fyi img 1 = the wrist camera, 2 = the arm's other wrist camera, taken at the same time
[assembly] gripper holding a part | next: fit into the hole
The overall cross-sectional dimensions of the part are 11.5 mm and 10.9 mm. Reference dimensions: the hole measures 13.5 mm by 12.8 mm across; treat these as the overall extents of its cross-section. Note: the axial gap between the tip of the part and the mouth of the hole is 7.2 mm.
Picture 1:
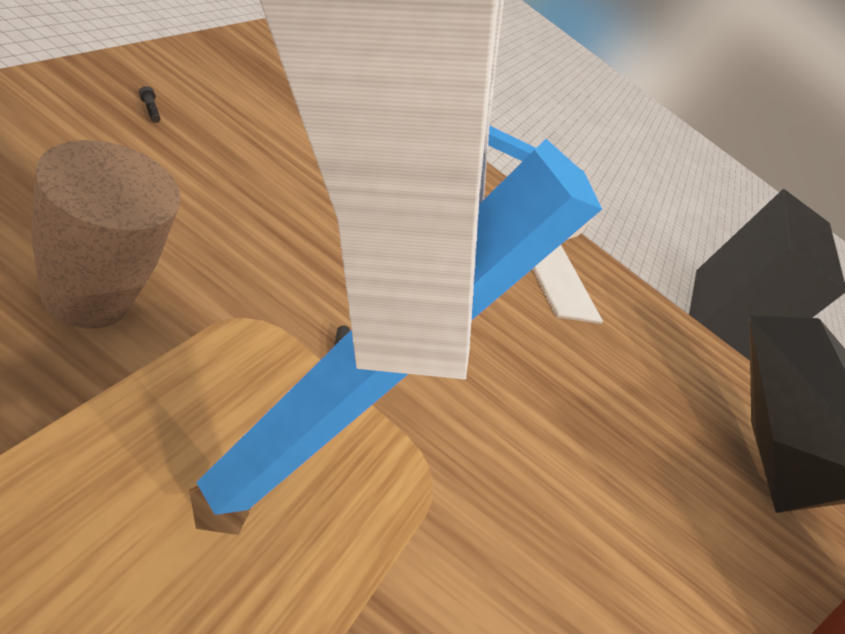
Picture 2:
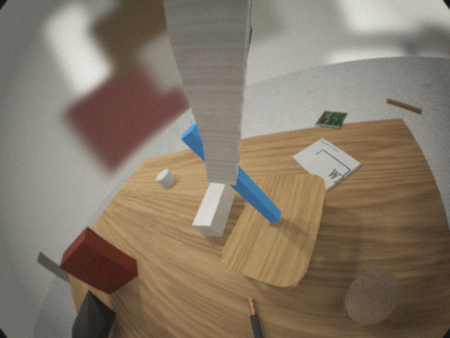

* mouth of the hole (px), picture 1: (221, 504)
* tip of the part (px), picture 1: (226, 488)
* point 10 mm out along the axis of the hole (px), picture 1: (235, 481)
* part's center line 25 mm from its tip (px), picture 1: (293, 426)
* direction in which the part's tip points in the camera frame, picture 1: [-0.63, 0.57, 0.54]
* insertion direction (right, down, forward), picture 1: [-0.46, 0.63, 0.62]
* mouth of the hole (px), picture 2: (276, 221)
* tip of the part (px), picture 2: (275, 216)
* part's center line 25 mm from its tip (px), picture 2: (258, 200)
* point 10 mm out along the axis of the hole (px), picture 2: (272, 215)
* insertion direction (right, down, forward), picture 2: [0.46, 0.71, 0.53]
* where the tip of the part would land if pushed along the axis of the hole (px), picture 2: (277, 221)
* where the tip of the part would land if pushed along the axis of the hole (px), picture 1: (216, 505)
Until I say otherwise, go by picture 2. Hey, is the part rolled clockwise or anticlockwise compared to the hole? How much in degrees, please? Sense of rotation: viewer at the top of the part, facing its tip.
anticlockwise, 22°
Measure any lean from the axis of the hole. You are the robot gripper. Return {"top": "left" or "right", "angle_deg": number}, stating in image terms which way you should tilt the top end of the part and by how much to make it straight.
{"top": "right", "angle_deg": 11}
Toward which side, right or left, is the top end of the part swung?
left
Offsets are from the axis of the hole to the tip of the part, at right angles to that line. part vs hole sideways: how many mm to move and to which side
1.0 mm, left
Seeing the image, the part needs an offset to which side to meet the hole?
The left
